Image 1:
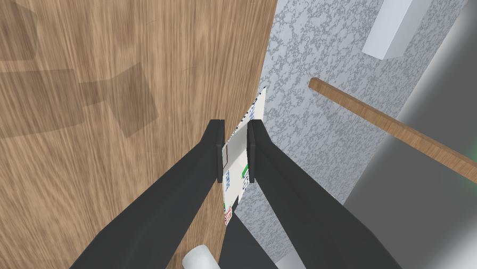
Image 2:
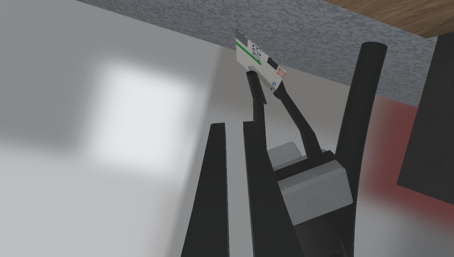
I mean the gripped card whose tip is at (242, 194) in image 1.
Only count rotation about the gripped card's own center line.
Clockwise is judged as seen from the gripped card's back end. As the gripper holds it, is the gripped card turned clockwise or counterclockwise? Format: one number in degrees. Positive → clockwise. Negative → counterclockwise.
+27
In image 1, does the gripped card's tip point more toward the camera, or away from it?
away
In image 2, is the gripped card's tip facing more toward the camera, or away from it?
toward
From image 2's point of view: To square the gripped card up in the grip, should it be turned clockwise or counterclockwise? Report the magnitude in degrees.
27° clockwise
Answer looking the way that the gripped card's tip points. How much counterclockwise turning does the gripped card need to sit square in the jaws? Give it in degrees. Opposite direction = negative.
+27
